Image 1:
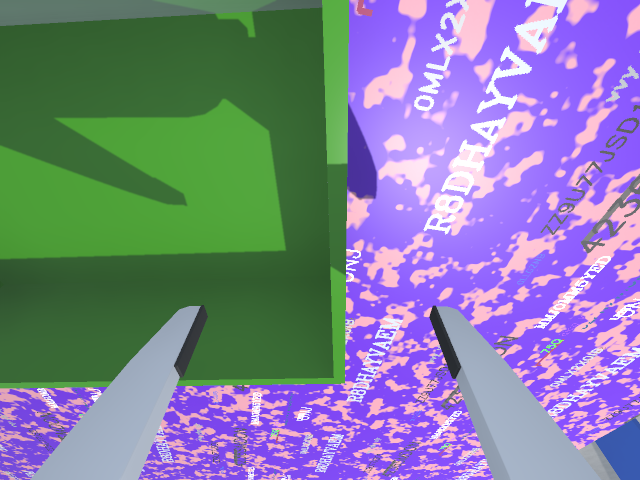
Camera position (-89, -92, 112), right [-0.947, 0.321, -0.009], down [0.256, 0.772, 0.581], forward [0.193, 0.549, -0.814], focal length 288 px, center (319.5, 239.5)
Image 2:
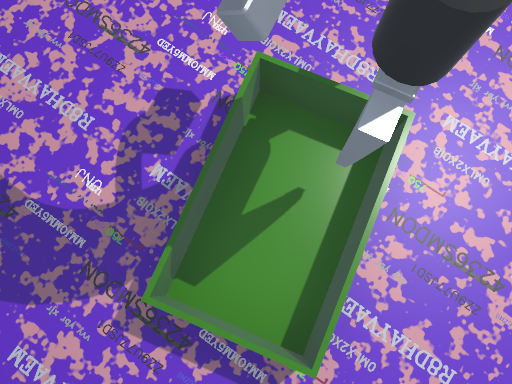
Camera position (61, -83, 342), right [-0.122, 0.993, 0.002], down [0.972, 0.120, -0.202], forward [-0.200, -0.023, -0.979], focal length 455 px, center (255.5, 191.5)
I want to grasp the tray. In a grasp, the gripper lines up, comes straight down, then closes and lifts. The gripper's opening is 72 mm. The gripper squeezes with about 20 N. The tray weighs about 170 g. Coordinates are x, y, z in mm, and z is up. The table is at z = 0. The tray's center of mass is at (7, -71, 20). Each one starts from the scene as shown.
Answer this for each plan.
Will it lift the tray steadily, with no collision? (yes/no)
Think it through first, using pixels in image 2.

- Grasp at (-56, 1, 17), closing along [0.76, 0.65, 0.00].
Open fingertips: (357, 103) and (415, 180)
Their height above the table: 17 mm
Way in: clear.
The fingers overlap it by 40 mm from their tips.
They meet a corner or a slope.
That's too steep for friction to hold.
Answer: no

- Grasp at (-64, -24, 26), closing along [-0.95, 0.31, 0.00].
Open fingertips: (336, 165) and (374, 80)
Their height above the table: 26 mm
Way in: clear.
The fingers overlap it by 31 mm from their tips.
Width at the pads: 3 mm
Once gripped, the pads press on it head-on.
Weight: about 170 g
Center of mass: (281, 211), 92 mm horizontally from the middle of where it's gripped
The pads can hold that.
Answer: yes
